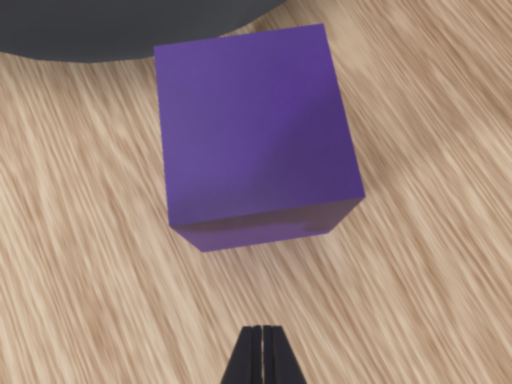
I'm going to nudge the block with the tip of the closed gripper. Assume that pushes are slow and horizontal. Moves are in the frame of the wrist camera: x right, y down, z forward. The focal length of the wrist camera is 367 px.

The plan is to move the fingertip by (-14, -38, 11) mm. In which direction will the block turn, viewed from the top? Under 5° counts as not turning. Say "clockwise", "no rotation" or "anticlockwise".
clockwise

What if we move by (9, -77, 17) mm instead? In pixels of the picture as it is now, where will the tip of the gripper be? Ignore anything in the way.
(288, 78)

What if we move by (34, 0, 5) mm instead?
(377, 330)

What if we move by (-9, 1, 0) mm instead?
(229, 339)
